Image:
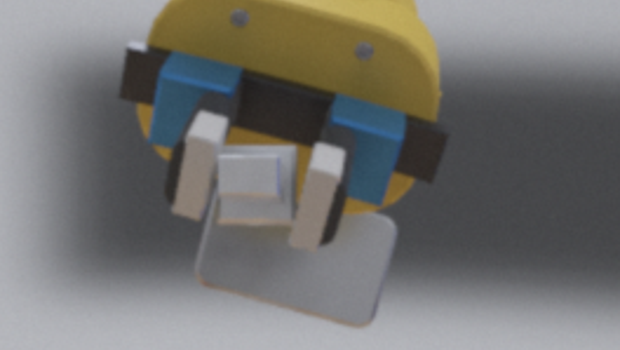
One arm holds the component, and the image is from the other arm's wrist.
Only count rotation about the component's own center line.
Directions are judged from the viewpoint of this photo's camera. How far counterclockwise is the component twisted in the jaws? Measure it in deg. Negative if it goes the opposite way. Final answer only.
15
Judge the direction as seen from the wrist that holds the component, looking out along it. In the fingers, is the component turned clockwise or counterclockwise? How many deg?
Clockwise, 15°
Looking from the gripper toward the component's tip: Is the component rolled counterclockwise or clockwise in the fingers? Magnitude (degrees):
Clockwise, 15°
